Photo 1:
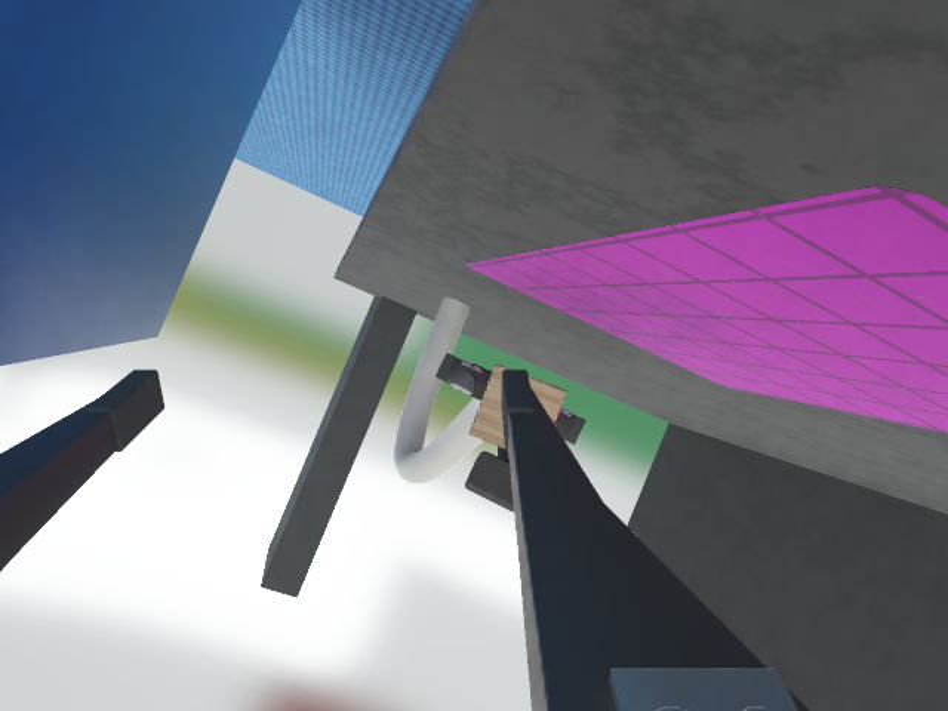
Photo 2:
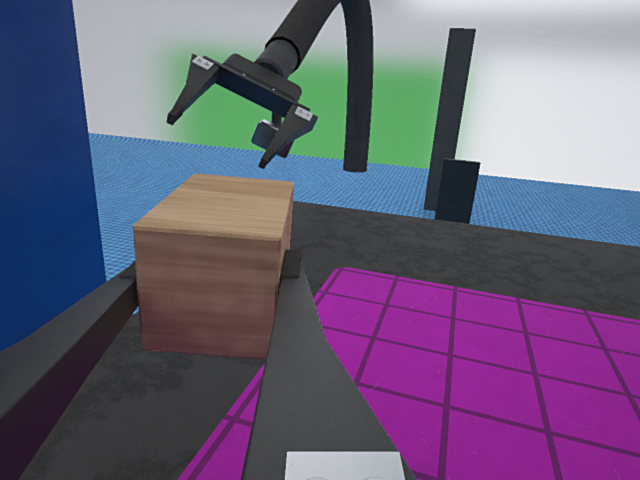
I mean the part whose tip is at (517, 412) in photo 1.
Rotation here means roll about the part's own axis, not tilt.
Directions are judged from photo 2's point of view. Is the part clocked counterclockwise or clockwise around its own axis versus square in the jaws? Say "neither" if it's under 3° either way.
Clockwise
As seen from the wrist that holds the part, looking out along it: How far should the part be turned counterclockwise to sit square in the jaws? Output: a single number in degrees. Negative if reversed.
5
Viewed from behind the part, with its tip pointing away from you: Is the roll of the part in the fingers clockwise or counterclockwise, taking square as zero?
Clockwise
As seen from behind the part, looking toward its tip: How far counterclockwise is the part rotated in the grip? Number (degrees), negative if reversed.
-5
